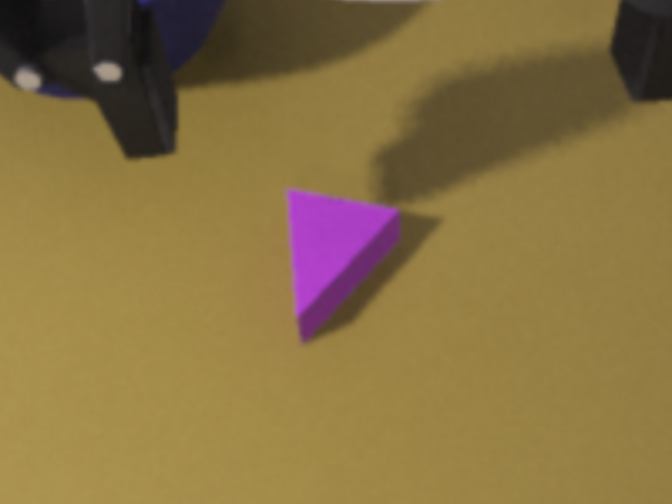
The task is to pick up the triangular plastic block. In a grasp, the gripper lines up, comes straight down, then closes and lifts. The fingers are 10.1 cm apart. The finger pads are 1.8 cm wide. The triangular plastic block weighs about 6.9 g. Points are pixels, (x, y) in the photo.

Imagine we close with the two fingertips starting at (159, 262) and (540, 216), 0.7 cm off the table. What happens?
It's held firmly, and lifts cleanly.
